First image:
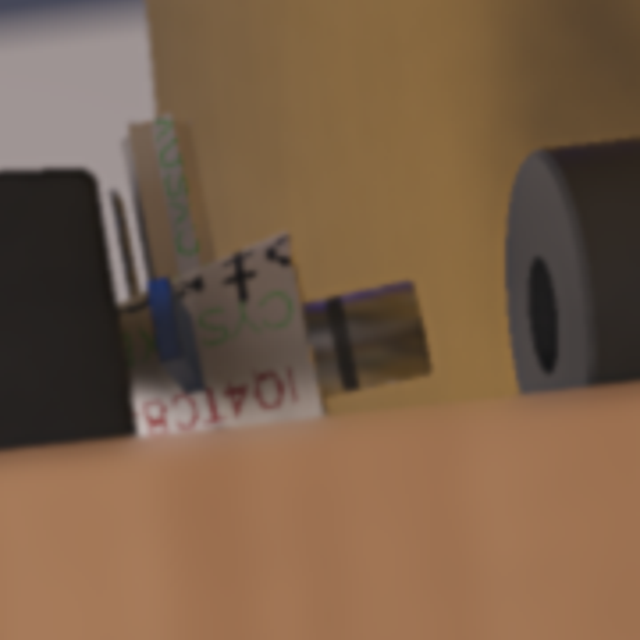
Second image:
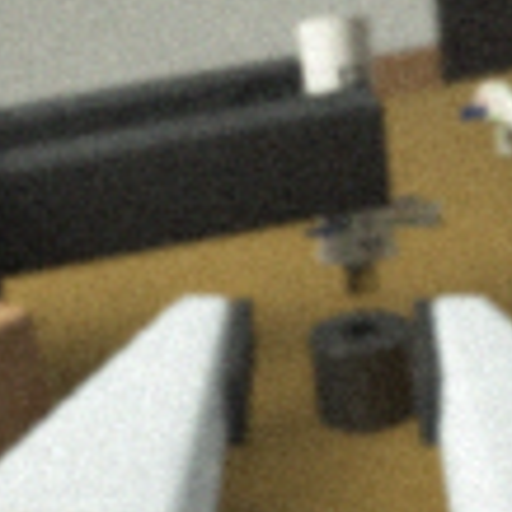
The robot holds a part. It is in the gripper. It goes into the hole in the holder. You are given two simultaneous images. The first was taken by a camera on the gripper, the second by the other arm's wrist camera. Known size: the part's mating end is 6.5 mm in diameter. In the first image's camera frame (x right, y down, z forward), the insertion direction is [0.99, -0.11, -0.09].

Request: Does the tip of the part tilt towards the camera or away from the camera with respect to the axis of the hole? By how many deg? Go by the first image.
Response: 8 deg towards
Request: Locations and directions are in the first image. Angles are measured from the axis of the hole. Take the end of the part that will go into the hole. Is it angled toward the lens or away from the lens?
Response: Toward the lens
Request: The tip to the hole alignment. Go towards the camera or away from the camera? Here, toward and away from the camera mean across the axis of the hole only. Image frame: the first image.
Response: towards
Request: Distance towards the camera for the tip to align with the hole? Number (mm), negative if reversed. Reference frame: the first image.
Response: 1.6
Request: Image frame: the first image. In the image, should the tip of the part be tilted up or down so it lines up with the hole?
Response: down
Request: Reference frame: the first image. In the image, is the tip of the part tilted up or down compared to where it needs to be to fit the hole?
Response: up
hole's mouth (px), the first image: (542, 316)
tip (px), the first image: (422, 326)
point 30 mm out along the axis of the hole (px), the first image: (77, 369)
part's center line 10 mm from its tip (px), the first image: (270, 359)
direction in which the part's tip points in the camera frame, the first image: [0.95, -0.20, -0.22]
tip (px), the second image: (362, 292)
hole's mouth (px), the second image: (360, 329)
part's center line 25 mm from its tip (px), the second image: (349, 166)
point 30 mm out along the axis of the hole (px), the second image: (345, 184)
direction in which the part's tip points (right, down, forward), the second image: [0.10, 0.98, 0.15]
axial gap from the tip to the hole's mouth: 7.3 mm
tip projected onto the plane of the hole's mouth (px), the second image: (366, 326)
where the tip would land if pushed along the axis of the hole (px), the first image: (536, 313)
